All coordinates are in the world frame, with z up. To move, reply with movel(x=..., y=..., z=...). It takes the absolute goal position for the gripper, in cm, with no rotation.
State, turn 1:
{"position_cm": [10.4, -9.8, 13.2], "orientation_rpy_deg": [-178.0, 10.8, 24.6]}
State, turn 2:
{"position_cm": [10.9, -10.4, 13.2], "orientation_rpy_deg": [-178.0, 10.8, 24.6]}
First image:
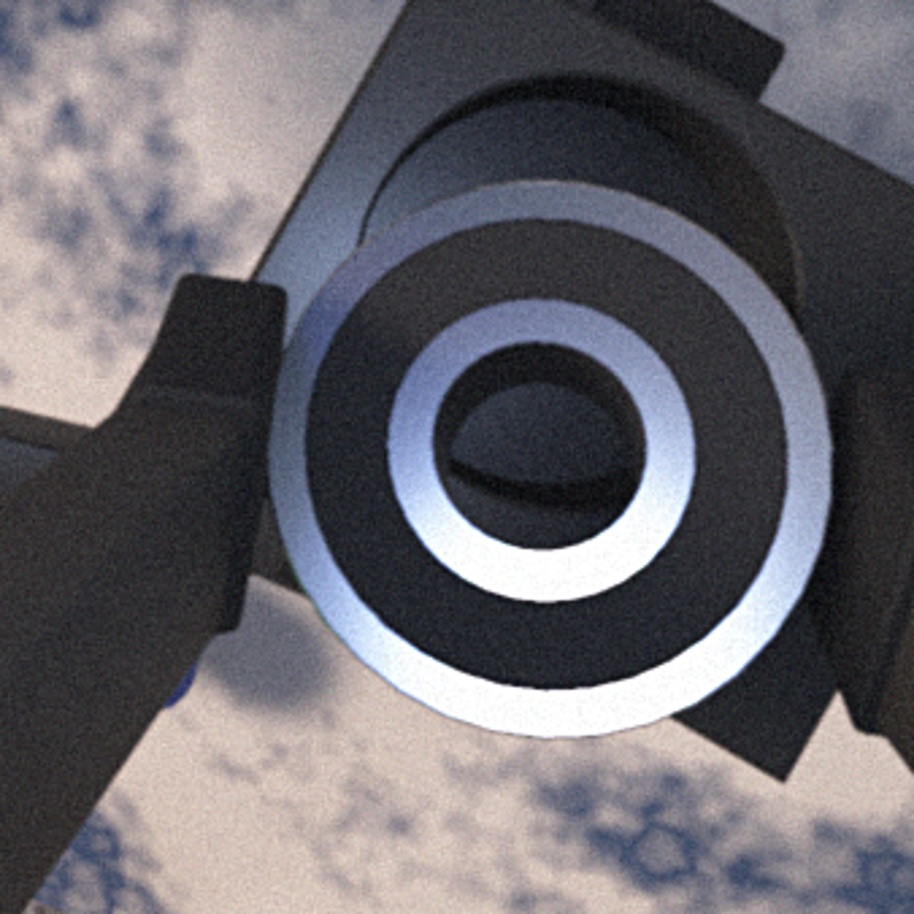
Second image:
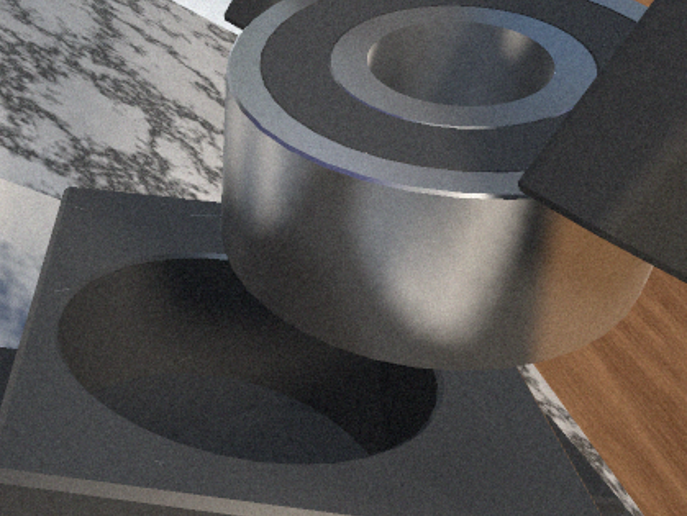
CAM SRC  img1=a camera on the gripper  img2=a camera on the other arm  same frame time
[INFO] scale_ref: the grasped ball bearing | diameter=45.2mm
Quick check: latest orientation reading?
[-178.0, 10.8, 24.6]
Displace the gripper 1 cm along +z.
movel(x=10.9, y=-10.4, z=14.2)
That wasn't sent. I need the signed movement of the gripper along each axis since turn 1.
[0.5, -0.6, 0.0]
